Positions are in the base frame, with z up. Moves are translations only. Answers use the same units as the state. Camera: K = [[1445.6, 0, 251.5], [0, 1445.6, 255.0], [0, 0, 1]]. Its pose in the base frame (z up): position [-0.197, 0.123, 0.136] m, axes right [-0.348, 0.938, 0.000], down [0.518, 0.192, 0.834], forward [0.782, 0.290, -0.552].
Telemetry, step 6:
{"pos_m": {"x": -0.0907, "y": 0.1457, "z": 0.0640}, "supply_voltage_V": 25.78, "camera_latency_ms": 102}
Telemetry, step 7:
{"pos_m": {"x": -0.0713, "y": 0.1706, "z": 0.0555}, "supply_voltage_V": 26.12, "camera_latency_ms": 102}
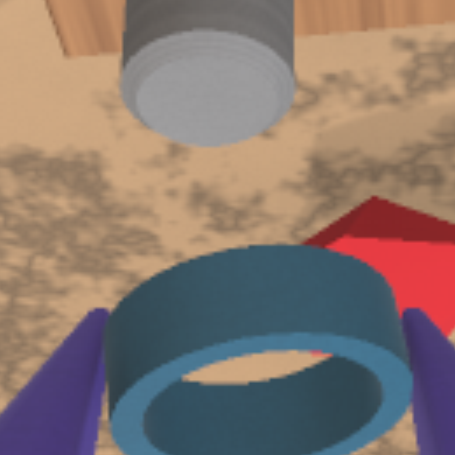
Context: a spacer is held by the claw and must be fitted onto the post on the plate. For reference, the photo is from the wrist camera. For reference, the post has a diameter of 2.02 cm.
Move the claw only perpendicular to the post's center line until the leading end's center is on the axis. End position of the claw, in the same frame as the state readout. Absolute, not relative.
{"x": -0.0714, "y": 0.1654, "z": 0.0555}

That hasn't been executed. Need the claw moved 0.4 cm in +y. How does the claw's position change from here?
{"x": 0.0000, "y": 0.0040, "z": 0.0000}

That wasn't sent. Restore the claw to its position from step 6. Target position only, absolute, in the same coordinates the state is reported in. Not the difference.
{"x": -0.0907, "y": 0.1457, "z": 0.0640}
